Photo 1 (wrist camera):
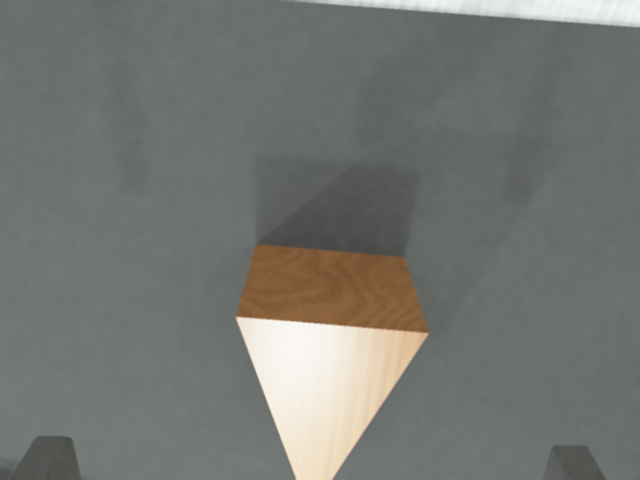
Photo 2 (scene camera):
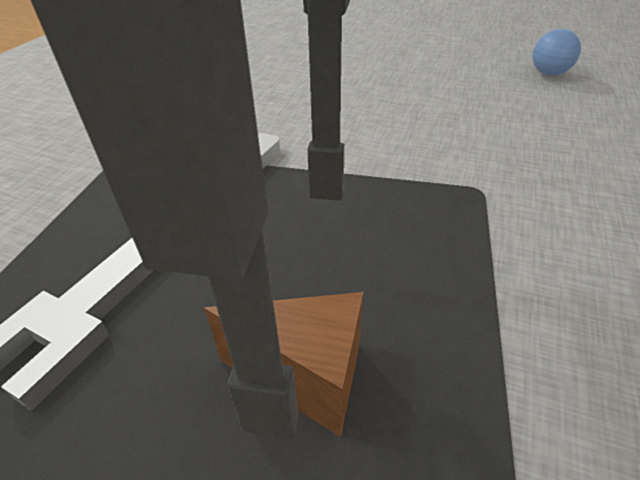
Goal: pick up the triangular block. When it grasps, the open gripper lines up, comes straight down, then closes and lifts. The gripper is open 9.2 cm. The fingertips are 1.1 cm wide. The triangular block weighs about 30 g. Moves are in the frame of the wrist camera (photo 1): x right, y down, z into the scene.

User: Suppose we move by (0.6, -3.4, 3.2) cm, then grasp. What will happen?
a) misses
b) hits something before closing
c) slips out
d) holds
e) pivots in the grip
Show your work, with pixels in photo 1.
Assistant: Open fingertips: (159, 276) and (515, 283)
Their height above the table: 1.7 cm
Way in: clear.
The fingers overlap it by 2.1 cm from their tips.
Width at the pads: 4.2 cm
Once gripped, the pads press on it head-on.
Weight: about 30 g
Center of mass: (323, 347), 1.9 cm horizontally from the middle of where it's gripped
The pads can hold that.
Answer: d
